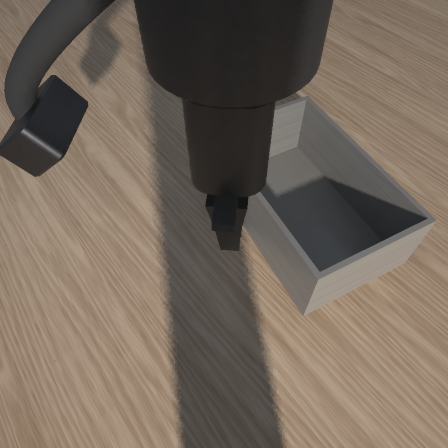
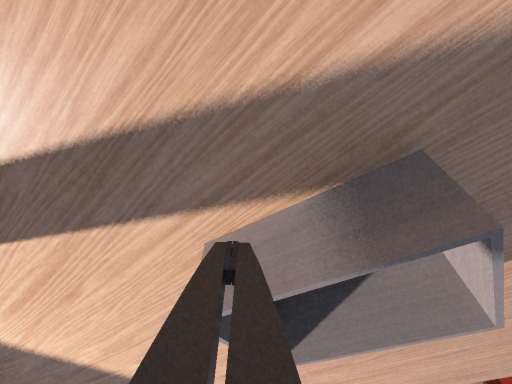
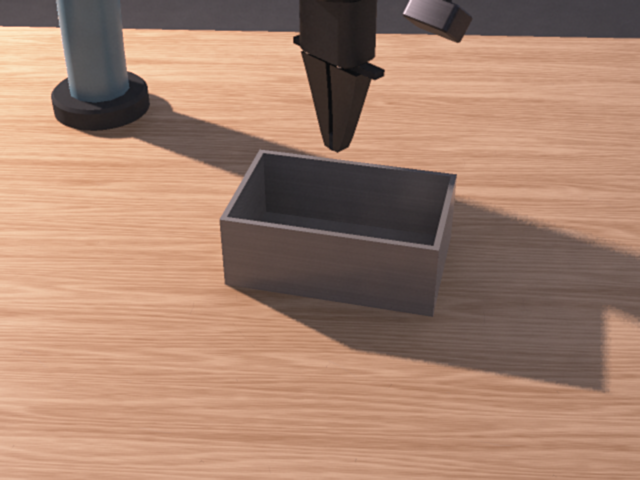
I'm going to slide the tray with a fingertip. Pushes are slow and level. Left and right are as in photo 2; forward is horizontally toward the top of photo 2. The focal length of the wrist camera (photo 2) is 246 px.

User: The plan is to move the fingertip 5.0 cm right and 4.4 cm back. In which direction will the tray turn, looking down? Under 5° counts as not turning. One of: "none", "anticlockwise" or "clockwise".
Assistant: none

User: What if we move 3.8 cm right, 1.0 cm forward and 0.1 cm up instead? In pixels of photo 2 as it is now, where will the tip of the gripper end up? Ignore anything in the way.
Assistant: [321, 237]

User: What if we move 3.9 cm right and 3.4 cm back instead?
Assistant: [308, 289]
